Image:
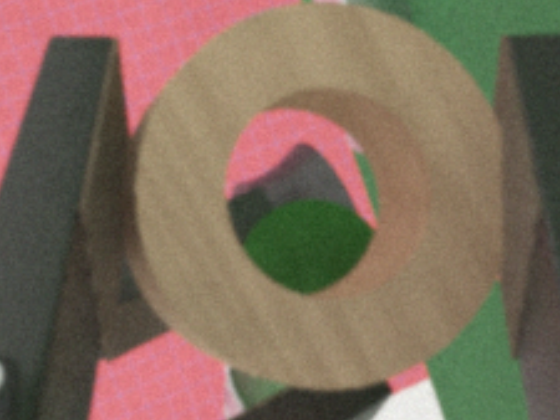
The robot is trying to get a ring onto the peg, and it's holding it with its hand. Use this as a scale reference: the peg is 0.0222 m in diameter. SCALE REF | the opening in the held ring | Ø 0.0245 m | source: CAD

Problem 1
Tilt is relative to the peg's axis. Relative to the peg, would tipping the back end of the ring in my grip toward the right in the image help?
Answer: No

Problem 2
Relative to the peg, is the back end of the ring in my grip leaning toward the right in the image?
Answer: Yes

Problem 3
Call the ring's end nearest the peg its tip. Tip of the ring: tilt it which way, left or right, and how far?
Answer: 13° to the right

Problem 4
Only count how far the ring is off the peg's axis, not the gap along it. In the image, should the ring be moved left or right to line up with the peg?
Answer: Right

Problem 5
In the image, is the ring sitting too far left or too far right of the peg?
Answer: Left

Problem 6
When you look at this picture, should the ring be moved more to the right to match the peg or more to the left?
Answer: right

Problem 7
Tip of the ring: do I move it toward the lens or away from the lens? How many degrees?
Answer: Toward the lens, 17°

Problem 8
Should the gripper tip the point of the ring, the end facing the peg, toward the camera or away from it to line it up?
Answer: Toward the camera

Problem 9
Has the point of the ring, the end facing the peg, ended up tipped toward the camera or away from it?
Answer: Away from it
